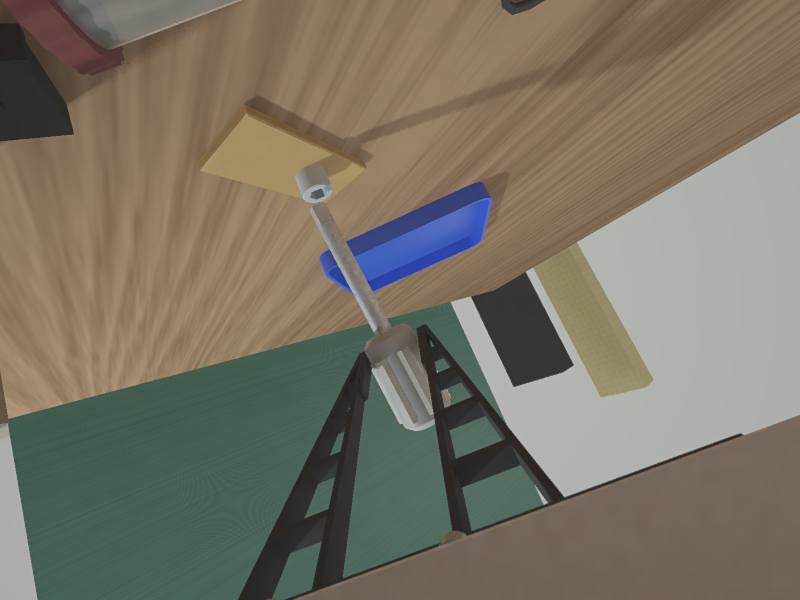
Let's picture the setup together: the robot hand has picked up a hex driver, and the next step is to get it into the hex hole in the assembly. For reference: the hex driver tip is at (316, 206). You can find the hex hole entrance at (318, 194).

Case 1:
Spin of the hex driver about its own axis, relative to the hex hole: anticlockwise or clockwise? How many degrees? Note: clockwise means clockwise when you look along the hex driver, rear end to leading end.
Clockwise, 1 degree
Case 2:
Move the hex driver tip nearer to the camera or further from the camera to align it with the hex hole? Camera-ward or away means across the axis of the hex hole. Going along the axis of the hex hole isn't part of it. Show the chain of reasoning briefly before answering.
Leading end at (316, 206), hex hole at (318, 194)
Gap along the axis ≈ 6.7 mm
Pushed straight in, it lands at (312, 193)
Its miss has a component of 2.5 px nearer to the camera
Scale that way ≈ 1.17 px/mm
Offset = 2.5 / 1.17 = 2.1 mm
Answer: Further
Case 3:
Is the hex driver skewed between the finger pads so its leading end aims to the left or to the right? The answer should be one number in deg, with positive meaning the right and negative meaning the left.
-4
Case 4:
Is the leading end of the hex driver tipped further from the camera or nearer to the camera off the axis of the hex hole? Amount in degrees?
Nearer, 9 degrees
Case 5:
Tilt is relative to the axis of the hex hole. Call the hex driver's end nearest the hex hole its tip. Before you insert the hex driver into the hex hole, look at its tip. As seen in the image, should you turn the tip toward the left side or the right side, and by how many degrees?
The right side, 6 degrees
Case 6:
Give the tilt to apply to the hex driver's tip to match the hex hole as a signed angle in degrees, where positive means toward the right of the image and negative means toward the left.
+6°
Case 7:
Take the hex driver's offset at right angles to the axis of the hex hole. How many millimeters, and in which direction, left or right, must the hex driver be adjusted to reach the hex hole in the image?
2.7 mm, right
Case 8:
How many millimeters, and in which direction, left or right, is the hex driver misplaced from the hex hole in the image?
2.7 mm, left
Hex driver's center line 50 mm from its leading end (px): (367, 300)
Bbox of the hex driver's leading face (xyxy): [310, 202, 323, 209]
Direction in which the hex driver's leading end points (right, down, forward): [-0.47, -0.88, 0.04]
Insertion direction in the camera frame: [-0.38, -0.90, 0.21]
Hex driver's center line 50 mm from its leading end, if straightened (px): (355, 303)
